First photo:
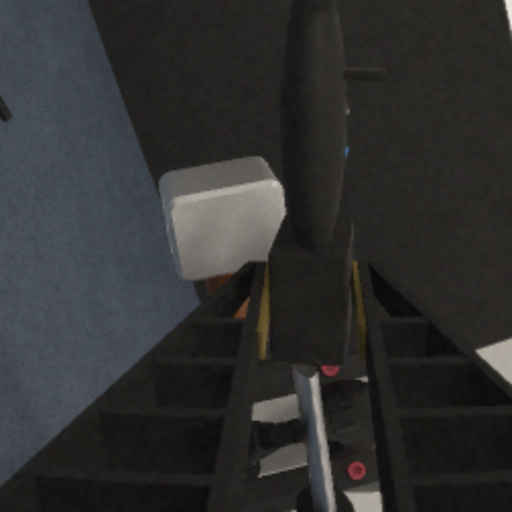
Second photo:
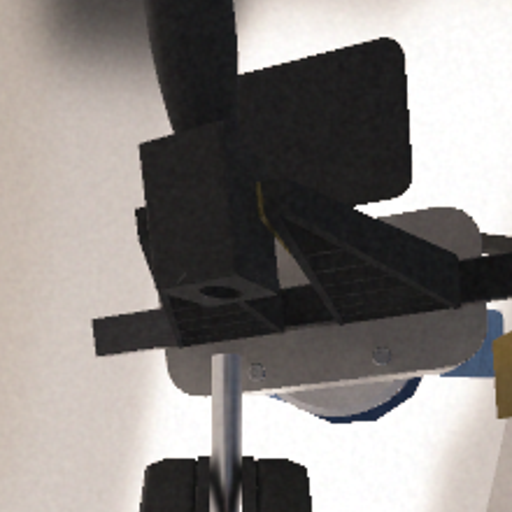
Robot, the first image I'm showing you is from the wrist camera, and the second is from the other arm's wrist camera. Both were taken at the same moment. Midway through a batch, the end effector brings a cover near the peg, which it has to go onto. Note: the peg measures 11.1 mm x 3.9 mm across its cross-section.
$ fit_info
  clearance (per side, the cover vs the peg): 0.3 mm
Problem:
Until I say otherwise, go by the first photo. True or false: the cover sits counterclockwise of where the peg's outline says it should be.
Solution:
False.

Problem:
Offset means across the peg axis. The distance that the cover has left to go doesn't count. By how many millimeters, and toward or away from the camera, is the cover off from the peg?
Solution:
7.7 mm toward the camera.

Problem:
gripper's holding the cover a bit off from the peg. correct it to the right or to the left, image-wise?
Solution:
to the left

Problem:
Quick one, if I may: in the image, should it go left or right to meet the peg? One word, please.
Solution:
left

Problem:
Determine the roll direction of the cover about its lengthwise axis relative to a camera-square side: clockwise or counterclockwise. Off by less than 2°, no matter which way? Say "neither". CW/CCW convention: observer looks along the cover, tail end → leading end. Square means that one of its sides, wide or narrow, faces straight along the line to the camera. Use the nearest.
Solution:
clockwise

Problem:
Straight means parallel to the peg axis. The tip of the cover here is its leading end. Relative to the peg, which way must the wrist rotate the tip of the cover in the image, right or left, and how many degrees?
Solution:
Right, 7 degrees

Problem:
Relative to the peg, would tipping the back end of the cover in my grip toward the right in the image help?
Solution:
No
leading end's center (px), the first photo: x=313, y=337
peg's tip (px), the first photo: x=303, y=362
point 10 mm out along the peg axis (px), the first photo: x=296, y=312
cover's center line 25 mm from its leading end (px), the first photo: x=313, y=187
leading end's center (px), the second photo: x=221, y=292
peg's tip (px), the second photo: x=227, y=356
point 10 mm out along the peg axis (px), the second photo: x=227, y=273
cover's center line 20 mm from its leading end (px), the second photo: x=205, y=137
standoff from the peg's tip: 8.9 mm
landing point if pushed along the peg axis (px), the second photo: x=221, y=360
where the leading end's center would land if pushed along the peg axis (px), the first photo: x=319, y=383
